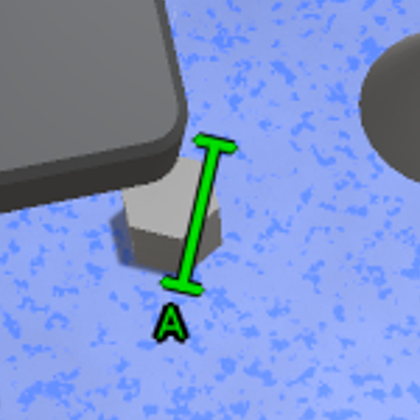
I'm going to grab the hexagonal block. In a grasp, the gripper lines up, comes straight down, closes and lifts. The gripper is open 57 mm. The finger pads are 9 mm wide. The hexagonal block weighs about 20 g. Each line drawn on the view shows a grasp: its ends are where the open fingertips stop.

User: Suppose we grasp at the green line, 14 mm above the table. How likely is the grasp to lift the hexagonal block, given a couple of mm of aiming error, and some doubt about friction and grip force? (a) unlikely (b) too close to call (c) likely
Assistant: c
